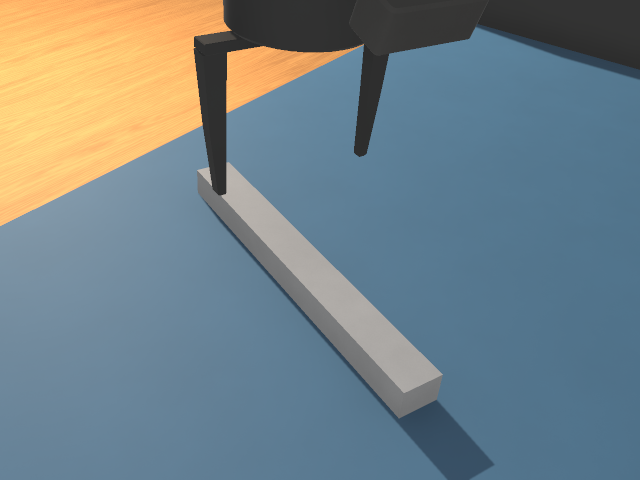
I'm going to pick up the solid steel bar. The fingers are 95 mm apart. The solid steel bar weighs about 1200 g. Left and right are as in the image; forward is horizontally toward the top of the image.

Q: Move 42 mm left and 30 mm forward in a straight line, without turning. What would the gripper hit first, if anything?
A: Nothing
